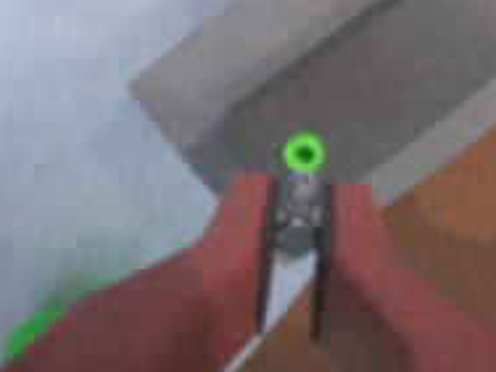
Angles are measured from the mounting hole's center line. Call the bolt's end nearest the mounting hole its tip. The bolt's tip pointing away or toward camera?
away
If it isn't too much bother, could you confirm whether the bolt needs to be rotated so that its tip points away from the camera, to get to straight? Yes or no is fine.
No
